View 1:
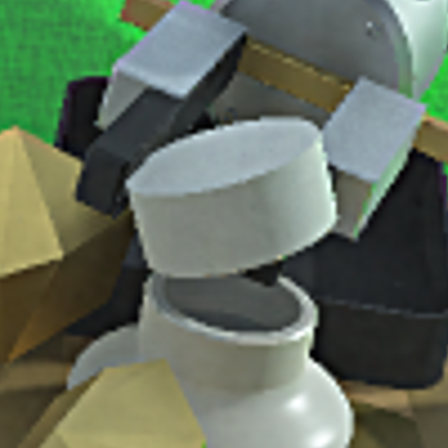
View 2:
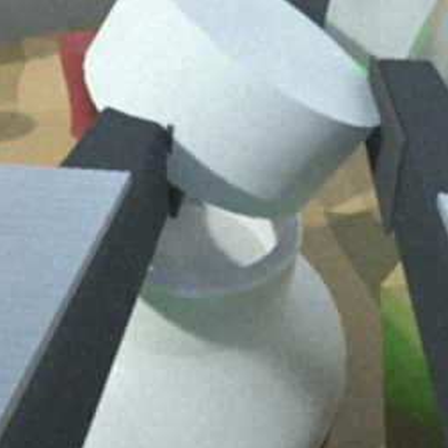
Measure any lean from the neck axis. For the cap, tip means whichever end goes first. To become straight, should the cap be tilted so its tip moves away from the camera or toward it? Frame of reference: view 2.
It should be tilted so its tip moves toward the camera.
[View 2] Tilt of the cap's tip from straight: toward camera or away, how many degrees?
Away, 2°
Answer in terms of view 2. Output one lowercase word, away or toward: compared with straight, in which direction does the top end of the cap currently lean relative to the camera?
toward
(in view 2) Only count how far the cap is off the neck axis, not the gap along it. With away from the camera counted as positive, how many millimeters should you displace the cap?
-3.4 mm
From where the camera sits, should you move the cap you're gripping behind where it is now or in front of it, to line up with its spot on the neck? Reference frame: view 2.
In front
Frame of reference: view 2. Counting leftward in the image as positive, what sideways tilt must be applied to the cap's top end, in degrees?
25°
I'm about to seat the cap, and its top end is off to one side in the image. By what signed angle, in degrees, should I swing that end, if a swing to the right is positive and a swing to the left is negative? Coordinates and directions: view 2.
-25°
